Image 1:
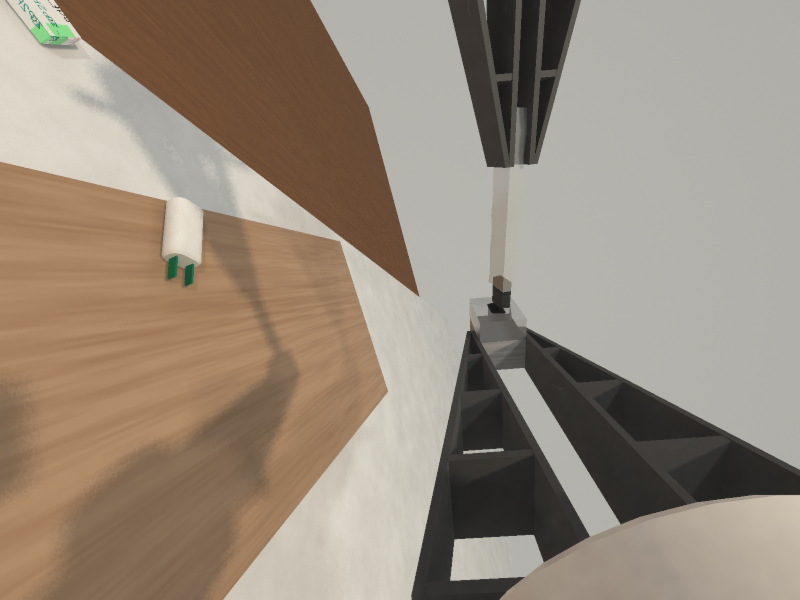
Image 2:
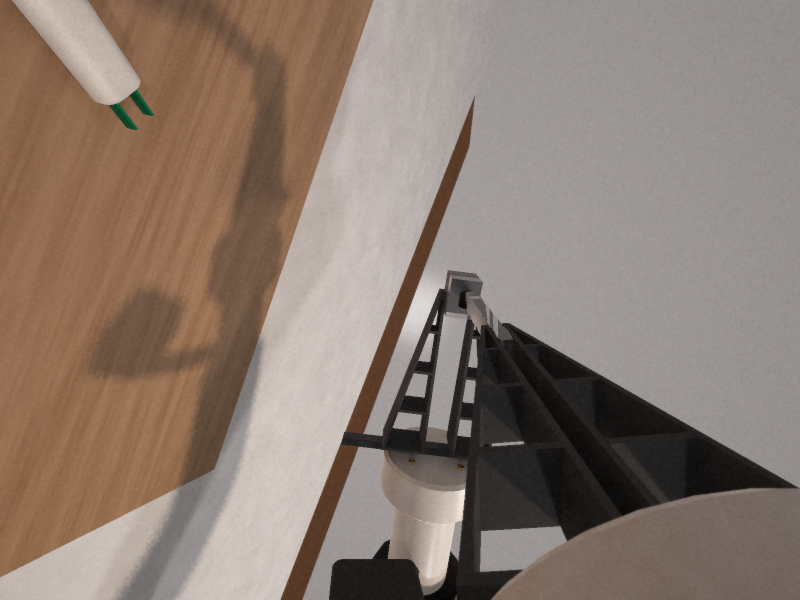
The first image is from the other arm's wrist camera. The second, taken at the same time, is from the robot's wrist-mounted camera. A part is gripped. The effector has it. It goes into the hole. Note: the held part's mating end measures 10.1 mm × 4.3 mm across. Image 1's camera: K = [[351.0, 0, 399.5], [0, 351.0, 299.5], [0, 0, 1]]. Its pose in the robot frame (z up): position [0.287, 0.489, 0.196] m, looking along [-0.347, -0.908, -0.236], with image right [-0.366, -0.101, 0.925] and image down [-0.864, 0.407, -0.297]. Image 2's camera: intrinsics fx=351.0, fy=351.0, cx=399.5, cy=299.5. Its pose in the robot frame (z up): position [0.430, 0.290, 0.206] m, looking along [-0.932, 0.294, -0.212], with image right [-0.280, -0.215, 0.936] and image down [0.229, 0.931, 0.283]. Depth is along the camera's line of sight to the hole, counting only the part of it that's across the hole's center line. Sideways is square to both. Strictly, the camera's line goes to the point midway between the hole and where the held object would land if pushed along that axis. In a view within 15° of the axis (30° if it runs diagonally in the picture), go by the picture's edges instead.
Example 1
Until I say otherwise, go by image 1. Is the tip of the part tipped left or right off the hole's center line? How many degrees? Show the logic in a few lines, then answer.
Tip at x=500, y=304
50 mm back along its center line: x=506, y=187
If it were straight, that would be at x=501, y=187
The difference has a component of 5.5 px right
At about 2.69 px/mm, that's 5.5 / 2.69 = 2.0 mm
Its rear end leans asin(2.0 / 50) = 2° that way, so its tip points left
=> Left, 2°
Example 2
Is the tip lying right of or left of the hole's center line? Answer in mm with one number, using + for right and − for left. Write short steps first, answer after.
Tip at x=500, y=304, hole at x=495, y=308
Gap along the axis ≈ 0.9 mm
Pushed straight in, it lands at x=500, y=305
Its miss has a component of 4.3 px right
Scale that way ≈ 2.34 px/mm
Offset = 4.3 / 2.34 = 1.8 mm
=> +1.8
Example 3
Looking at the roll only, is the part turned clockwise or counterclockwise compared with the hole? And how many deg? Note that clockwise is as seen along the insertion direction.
Counterclockwise, 13°
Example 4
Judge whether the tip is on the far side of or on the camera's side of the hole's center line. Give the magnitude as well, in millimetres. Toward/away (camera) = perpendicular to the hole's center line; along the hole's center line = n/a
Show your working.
Image 1: tip at x=500, y=304, hole at x=495, y=308
Image 2: tip at x=468, y=297, hole at x=463, y=299
Let g be the gap along the axis, d the offset away from image 1's camera, and s the offset to the right in image 1
s ≈ 1.9 mm
In image 1 it looks 1.8 mm out along the axis: 0.9 g + 0.43 d = 1.8
In image 2 it looks 3.0 mm across the axis (right is positive): 0.77 d + 0.64 s = 3.0
Solving: g = 0.9 mm, d = 2.3 mm
=> Far side, 2.3 mm
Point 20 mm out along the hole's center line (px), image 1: x=496, y=265
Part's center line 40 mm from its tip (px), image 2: x=484, y=321
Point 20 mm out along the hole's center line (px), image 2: x=469, y=310
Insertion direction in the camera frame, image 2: [0.02, -0.30, 0.95]
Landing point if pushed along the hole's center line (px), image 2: x=468, y=297
